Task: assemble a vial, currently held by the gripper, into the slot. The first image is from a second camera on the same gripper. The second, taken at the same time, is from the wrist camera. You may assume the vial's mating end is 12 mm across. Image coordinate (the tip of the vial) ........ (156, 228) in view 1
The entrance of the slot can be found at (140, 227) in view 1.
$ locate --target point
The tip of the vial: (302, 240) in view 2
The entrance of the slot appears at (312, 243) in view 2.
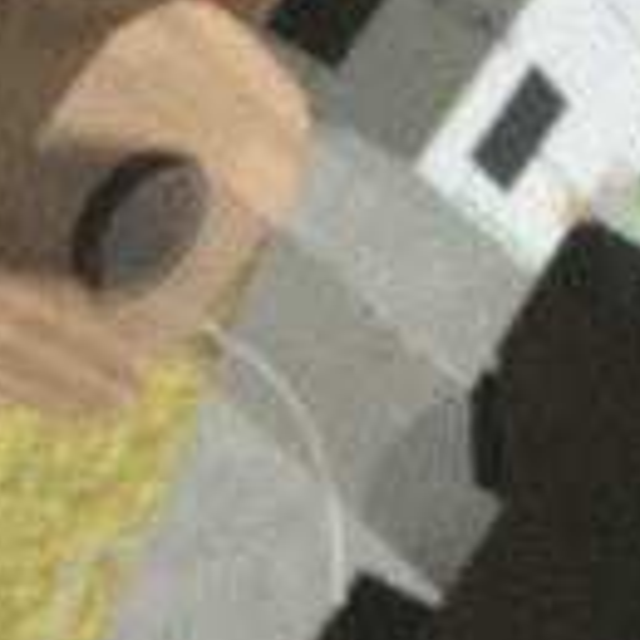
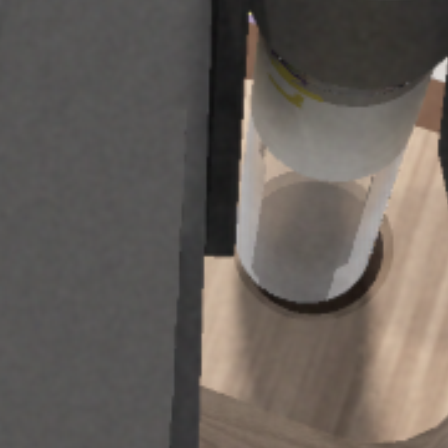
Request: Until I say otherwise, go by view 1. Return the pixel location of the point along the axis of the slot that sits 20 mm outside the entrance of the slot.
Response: (318, 353)
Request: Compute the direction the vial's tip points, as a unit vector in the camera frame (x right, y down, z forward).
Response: [-0.63, -0.62, 0.47]
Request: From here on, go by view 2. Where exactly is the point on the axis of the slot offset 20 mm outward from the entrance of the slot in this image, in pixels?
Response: (311, 160)
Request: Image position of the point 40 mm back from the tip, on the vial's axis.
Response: (345, 47)
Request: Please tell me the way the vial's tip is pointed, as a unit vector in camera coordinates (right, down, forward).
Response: [0.07, 0.45, 0.89]
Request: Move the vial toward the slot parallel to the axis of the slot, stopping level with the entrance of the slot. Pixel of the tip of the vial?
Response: (302, 248)
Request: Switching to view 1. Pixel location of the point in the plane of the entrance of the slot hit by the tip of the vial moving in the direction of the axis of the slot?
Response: (140, 217)
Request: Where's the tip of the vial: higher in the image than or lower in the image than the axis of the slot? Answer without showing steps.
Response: higher
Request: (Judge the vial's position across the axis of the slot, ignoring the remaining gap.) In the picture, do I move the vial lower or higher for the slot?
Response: Move it lower in the picture.
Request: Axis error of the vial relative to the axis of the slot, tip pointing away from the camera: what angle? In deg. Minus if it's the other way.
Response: -1.4
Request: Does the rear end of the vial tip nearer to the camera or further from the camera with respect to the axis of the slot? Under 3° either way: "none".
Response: none
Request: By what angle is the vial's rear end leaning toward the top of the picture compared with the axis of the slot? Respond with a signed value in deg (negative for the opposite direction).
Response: -4.5
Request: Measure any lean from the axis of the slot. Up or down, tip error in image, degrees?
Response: Up 4.5°
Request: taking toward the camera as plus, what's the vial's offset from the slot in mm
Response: +0.7 mm
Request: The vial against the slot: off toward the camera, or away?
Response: toward the camera
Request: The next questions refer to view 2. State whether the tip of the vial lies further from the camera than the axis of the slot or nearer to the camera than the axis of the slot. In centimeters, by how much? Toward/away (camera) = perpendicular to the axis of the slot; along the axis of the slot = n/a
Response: nearer, 0.04 cm
